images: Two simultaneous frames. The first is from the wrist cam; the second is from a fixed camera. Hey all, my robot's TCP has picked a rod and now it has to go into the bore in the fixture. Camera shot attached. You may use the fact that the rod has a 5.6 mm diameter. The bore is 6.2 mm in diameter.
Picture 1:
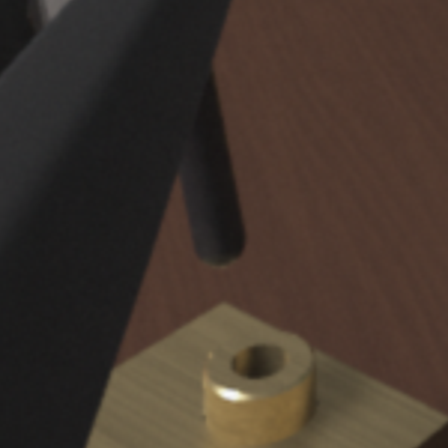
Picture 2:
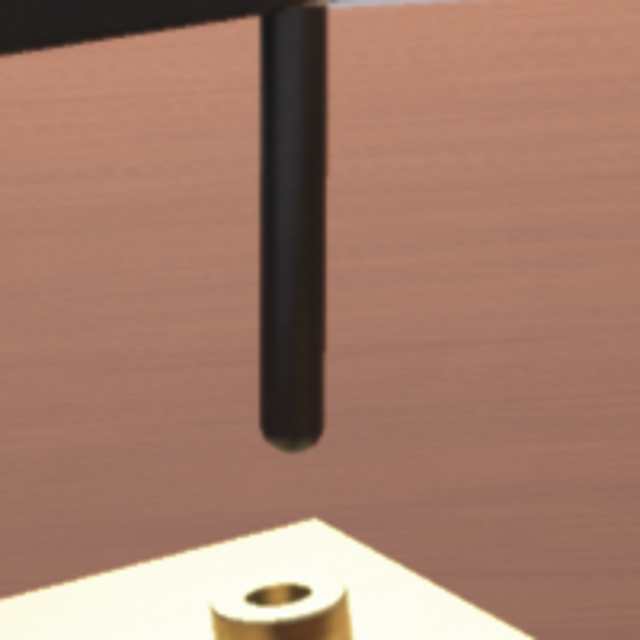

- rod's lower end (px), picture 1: (224, 263)
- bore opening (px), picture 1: (259, 361)
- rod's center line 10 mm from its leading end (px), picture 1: (207, 180)
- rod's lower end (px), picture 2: (291, 453)
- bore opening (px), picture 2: (278, 595)
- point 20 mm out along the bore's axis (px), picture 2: (248, 373)
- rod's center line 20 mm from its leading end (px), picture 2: (293, 220)
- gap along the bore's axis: 12 mm
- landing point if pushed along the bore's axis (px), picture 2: (308, 581)
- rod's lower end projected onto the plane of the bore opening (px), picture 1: (228, 355)

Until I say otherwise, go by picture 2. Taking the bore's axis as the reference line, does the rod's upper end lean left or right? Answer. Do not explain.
right

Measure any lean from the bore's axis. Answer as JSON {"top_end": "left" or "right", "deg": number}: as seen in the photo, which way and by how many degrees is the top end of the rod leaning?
{"top_end": "right", "deg": 7.6}

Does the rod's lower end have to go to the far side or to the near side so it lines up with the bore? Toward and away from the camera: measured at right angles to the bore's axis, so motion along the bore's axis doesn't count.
near side

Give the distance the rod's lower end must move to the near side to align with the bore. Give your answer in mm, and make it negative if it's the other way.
+3

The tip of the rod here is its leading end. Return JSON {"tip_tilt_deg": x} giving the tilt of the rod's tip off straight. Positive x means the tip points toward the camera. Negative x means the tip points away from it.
{"tip_tilt_deg": 5.4}

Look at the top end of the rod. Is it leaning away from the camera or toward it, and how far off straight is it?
Away from the camera, 5.4 degrees

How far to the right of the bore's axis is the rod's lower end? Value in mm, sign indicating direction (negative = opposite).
+3

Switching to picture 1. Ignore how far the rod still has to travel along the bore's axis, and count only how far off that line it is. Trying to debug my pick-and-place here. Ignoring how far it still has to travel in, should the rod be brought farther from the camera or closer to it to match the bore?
Closer

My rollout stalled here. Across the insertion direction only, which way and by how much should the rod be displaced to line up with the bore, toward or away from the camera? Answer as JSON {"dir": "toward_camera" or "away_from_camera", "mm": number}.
{"dir": "toward_camera", "mm": 2}

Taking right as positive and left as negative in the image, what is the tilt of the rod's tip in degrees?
7.4°

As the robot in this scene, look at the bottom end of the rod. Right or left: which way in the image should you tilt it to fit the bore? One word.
left

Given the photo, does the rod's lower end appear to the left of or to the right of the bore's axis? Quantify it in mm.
3 mm left
